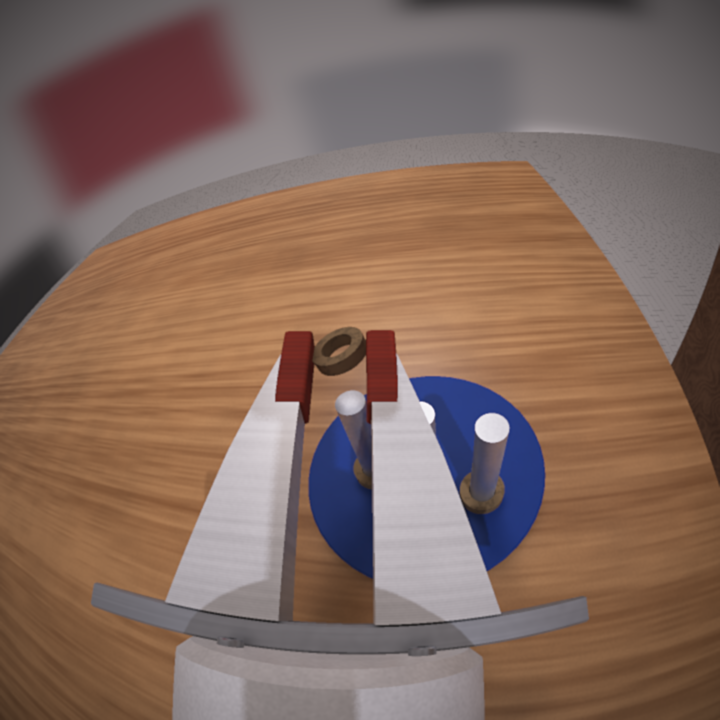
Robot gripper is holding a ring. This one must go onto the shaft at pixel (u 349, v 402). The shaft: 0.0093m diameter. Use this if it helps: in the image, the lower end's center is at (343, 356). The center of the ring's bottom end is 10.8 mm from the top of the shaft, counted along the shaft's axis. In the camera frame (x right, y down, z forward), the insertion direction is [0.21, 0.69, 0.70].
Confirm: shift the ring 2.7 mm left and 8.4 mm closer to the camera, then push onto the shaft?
Not yet. Swing the ring's upper end 10° right and 9° closer to the camera, pivoting on its lower end. Then make that move, and guide it straight on.

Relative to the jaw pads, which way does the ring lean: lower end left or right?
Right
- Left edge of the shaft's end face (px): (335, 407)
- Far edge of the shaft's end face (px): (346, 391)
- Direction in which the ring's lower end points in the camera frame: [0.41, 0.71, 0.58]
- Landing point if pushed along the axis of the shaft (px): (351, 380)
